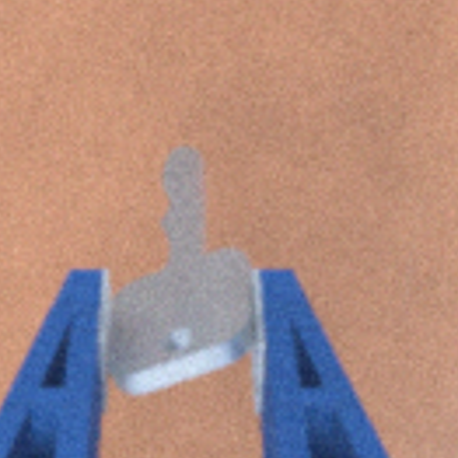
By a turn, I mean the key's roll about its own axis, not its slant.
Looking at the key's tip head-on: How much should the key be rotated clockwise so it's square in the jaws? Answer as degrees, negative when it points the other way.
-24
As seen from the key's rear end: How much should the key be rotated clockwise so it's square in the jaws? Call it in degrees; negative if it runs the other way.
24
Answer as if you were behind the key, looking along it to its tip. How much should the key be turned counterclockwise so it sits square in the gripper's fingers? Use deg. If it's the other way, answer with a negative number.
-24
